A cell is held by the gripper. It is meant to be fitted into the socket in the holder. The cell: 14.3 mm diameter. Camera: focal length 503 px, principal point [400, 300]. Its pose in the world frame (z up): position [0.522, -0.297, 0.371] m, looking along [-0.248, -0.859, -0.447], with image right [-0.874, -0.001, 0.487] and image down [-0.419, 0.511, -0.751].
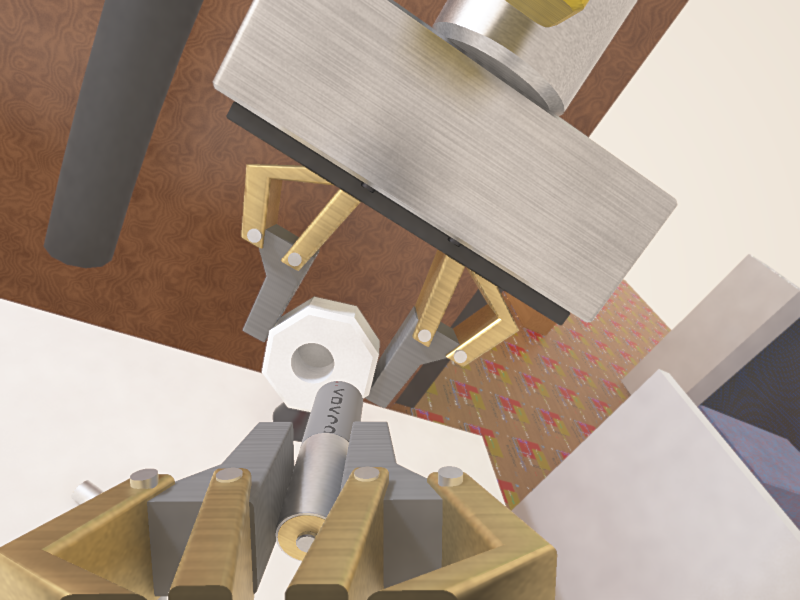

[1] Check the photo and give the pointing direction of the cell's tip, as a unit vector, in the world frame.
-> [-0.08, -0.99, -0.12]
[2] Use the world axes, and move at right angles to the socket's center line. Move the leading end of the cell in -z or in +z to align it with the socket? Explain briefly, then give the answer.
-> Move right ≈ -11.7 mm, along [-0.98, 0.06, 0.20]
Move away from the camera ≈ 3.7 mm, along [-0.18, 0.26, -0.95]
z: -11.7 × 0.2 + 3.7 × -0.95 = -5.9 mm
Answer: -z
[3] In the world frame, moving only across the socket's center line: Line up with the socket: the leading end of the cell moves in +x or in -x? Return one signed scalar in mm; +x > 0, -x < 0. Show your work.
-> Move right ≈ -11.7 mm, along [-0.98, 0.06, 0.20]
Move away from the camera ≈ 3.7 mm, along [-0.18, 0.26, -0.95]
x: -11.7 × -0.98 + 3.7 × -0.18 = 10.8 mm
Answer: +10.8
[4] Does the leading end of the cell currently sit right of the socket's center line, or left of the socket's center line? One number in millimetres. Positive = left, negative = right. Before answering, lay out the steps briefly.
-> Tip at [339, 400], socket at [312, 363]
Gap along the axis ≈ 29.1 mm
Pushed straight in, it lands at [347, 363]
Its miss has a component of 33.4 px right
Scale that way ≈ 2.85 px/mm
Offset = 33.4 / 2.85 = 11.7 mm
Answer: -11.7
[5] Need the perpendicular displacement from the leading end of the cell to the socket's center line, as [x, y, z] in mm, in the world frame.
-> [10.8, 0.2, -5.9]
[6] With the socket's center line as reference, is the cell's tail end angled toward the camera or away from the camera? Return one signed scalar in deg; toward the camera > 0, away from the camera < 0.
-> -8
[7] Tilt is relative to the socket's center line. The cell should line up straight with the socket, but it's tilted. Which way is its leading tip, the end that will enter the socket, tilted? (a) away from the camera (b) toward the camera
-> b
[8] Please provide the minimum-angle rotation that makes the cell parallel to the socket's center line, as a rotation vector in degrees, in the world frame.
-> [7, 0, -2]
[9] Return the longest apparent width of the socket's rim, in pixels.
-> 44 px
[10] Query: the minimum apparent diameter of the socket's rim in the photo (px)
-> 40 px
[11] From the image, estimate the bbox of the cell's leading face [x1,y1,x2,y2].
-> [315, 380, 363, 420]
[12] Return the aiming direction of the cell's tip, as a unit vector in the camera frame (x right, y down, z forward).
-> [0.01, -0.39, 0.92]
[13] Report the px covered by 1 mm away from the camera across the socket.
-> 2.6
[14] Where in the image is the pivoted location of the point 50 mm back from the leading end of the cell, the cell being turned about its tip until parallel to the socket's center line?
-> [315, 513]
